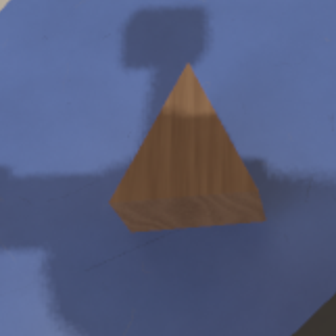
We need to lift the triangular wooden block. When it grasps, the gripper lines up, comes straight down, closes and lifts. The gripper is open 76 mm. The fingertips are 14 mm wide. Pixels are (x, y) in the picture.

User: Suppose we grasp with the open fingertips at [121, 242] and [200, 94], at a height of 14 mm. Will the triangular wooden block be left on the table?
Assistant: Yes.
